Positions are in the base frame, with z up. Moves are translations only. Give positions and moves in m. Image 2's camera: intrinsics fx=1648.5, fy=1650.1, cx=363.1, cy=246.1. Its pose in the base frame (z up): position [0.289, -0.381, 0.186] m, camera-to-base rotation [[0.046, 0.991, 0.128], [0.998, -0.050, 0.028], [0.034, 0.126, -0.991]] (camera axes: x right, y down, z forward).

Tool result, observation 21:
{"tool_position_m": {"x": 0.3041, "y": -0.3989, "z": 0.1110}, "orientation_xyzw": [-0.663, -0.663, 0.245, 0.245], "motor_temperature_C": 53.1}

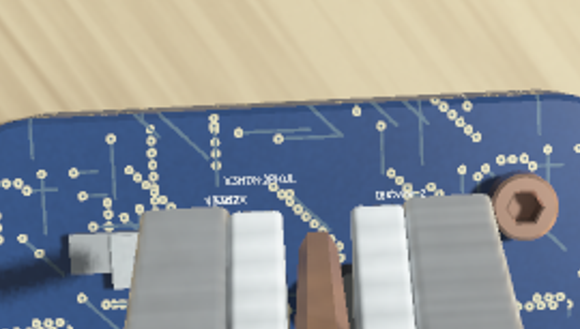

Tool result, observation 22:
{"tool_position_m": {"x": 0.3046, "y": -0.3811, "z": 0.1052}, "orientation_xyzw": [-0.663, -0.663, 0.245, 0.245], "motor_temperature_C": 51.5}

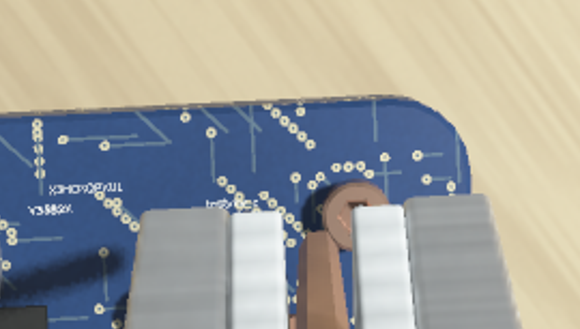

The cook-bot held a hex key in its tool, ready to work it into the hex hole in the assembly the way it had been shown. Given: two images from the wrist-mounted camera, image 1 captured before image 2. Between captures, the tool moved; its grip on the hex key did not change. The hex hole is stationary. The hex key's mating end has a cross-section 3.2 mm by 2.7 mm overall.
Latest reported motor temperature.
51.5 C
